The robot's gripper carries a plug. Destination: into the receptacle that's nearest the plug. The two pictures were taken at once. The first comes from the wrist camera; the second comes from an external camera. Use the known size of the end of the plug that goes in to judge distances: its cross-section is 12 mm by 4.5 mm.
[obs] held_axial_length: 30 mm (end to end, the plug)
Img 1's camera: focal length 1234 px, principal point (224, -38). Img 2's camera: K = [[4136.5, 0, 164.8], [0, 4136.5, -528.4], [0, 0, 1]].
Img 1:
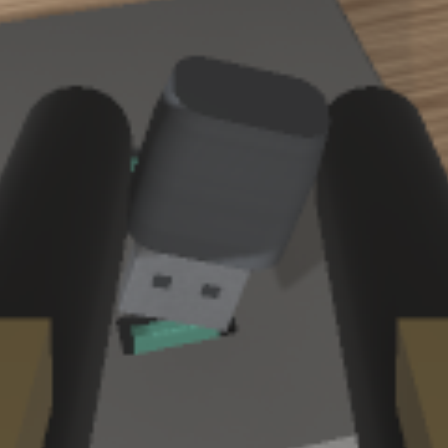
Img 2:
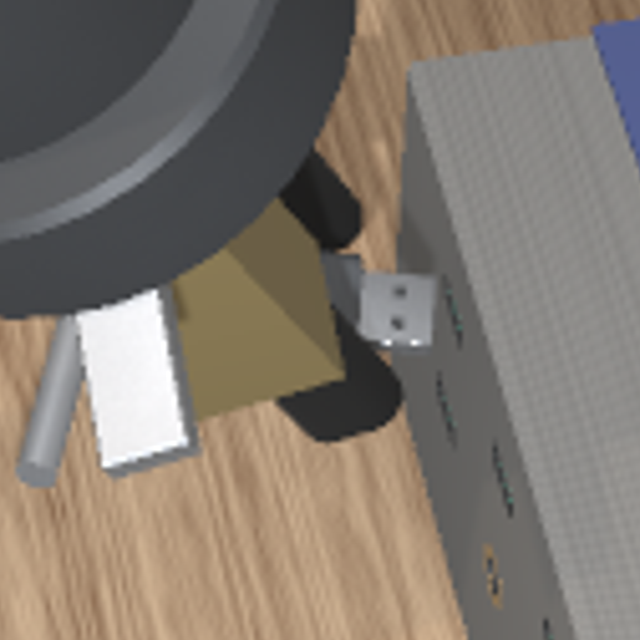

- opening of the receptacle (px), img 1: (176, 325)
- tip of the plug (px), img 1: (173, 307)
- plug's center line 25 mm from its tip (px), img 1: (237, 134)
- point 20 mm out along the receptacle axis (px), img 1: (172, 196)
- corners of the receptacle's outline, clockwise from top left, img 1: (115, 318), (227, 295), (238, 332), (123, 356)
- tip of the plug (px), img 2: (433, 316)
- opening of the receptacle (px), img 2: (453, 312)
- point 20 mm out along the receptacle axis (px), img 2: (331, 330)
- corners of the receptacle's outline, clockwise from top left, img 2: (444, 270), (463, 334), (461, 354), (443, 290)
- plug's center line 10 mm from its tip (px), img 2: (371, 311)
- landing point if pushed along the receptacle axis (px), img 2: (453, 313)
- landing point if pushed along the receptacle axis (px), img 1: (173, 326)
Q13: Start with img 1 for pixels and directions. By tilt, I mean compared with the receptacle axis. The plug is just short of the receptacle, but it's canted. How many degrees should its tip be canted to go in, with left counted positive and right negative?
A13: -16°
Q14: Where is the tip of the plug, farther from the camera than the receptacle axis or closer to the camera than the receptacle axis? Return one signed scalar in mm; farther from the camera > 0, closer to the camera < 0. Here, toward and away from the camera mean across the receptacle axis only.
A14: -0.2
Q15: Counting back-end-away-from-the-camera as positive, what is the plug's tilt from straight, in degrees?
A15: 2 degrees
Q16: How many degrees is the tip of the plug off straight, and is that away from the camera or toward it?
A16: 2°, toward the camera
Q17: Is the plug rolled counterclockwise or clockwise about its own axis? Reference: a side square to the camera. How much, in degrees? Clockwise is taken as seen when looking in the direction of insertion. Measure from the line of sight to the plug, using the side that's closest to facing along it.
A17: counterclockwise, 14°
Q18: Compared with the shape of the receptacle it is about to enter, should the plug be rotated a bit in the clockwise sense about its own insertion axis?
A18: No
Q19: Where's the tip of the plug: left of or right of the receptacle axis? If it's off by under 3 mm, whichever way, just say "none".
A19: none
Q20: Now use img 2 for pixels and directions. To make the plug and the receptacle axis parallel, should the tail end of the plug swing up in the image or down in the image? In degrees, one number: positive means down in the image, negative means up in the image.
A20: 14
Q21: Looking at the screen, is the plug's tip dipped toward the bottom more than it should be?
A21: Yes
